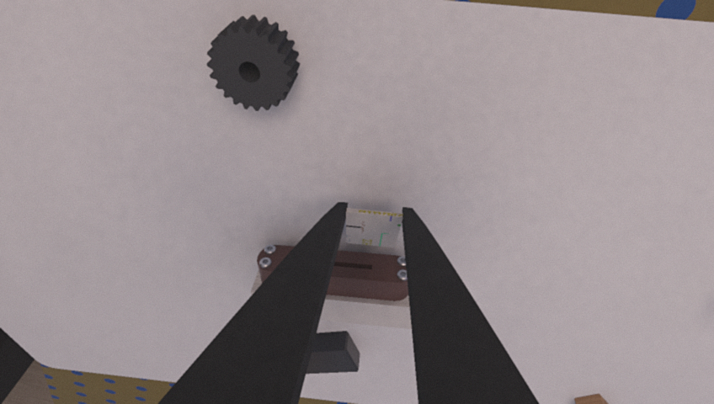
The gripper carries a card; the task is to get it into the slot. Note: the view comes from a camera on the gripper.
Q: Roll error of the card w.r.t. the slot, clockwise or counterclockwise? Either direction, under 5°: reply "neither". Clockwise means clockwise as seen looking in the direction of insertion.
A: neither

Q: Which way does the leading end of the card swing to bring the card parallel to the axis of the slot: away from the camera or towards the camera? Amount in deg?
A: towards, 18°

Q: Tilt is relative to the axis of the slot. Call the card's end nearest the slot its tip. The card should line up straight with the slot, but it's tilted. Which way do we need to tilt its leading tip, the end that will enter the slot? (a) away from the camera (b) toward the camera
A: b

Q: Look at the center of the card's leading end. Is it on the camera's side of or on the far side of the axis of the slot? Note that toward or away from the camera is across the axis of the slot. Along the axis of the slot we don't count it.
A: far side

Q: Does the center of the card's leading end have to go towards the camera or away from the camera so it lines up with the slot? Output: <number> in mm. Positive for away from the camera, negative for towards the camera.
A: -3

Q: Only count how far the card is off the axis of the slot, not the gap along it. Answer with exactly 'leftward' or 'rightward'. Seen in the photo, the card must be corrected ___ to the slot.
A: leftward

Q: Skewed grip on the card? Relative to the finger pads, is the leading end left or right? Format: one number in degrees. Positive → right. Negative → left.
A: -1

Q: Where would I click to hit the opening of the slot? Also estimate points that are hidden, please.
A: (348, 265)

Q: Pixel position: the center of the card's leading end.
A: (370, 243)

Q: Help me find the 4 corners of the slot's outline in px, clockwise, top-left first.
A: (324, 260), (372, 265), (372, 269), (323, 265)

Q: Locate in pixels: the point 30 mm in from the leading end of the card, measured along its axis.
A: (374, 214)

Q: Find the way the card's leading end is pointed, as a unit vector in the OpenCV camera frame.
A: [-0.02, 0.50, 0.86]

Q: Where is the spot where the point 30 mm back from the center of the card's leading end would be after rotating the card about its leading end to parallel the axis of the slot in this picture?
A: (374, 197)

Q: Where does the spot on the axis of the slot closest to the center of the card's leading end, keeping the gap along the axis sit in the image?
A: (348, 246)

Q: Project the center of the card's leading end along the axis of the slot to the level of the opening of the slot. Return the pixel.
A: (369, 261)
